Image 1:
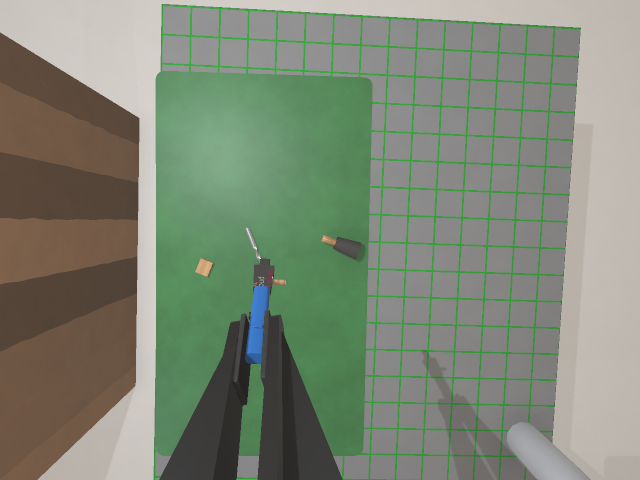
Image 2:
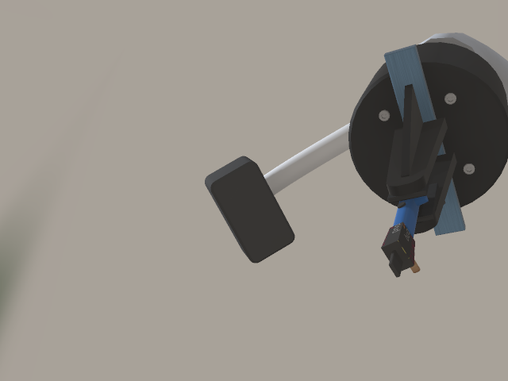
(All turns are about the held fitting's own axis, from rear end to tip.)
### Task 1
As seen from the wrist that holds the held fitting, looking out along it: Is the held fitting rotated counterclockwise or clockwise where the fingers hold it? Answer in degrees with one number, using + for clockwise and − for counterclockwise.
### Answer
14
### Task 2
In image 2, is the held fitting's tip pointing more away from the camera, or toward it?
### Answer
toward
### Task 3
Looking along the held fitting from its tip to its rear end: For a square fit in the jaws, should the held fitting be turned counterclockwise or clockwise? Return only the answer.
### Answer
clockwise
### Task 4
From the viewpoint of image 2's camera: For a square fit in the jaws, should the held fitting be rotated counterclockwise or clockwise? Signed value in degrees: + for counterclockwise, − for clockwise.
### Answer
-14
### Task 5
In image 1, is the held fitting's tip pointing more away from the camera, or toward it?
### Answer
away
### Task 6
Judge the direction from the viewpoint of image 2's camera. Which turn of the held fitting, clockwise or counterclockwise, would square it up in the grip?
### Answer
clockwise
